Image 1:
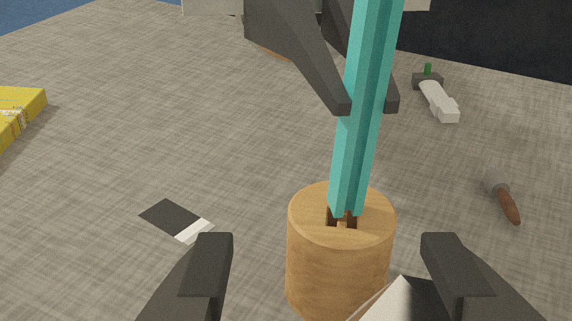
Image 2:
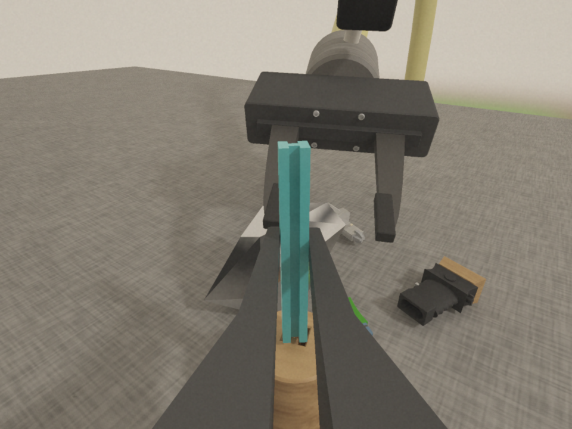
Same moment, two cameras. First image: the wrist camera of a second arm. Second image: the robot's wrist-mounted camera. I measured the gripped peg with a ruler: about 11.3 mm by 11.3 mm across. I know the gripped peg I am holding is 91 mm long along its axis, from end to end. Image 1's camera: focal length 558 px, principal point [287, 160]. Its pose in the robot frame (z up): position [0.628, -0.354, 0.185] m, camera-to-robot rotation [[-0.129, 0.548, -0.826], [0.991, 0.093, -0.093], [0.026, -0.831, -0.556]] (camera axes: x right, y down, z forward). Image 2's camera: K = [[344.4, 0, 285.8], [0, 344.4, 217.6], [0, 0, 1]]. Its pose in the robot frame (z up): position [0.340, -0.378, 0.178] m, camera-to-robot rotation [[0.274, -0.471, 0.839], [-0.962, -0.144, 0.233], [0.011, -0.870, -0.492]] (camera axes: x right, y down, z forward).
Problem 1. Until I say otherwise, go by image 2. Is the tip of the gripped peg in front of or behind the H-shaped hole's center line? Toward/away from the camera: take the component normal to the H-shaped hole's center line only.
In front
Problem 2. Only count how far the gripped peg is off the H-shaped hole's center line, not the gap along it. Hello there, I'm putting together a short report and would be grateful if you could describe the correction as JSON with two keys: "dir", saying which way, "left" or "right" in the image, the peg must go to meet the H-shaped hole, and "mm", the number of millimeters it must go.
{"dir": "right", "mm": 1}
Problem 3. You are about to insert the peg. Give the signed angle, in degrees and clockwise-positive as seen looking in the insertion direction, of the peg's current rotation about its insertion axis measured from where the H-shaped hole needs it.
-19°
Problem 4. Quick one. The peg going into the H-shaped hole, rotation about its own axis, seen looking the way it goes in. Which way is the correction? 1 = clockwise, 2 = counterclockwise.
1
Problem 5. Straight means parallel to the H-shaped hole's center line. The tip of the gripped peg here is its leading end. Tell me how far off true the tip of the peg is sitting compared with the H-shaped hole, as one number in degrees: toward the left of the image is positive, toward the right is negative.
-2°
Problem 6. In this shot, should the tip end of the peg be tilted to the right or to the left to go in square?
It should be tilted to the left.
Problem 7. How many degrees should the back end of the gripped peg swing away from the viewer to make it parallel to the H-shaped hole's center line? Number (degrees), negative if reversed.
-5
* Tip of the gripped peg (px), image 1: [344, 206]
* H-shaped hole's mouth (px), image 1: [342, 217]
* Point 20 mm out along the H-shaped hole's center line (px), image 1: [346, 175]
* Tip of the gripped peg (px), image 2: [294, 333]
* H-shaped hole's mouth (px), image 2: [295, 333]
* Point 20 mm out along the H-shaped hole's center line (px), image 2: [297, 302]
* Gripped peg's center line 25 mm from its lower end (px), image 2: [294, 291]
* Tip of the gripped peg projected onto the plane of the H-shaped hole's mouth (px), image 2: [294, 337]
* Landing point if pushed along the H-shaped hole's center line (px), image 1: [343, 212]
